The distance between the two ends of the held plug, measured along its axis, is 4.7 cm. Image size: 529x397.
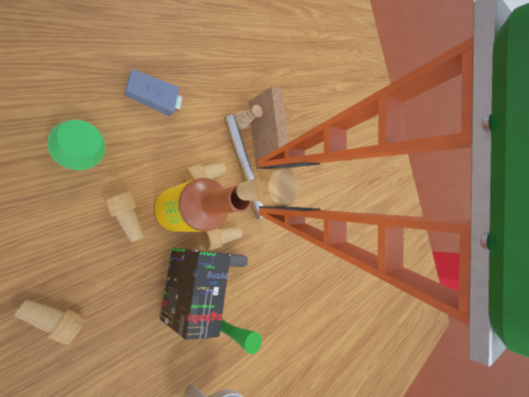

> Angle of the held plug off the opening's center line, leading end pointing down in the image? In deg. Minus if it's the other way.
-2.6
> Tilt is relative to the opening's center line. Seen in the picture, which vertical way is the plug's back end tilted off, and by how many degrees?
Down, 2.6°
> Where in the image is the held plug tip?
(244, 191)
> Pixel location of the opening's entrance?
(240, 198)
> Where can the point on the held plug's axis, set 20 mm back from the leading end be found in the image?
(259, 189)
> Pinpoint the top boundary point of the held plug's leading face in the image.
(242, 182)
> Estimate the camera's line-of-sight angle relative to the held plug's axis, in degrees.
32.1
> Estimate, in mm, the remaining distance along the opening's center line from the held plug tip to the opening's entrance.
5.6 mm
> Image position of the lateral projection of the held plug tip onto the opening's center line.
(244, 197)
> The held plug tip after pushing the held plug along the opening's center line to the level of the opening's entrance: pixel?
(240, 192)
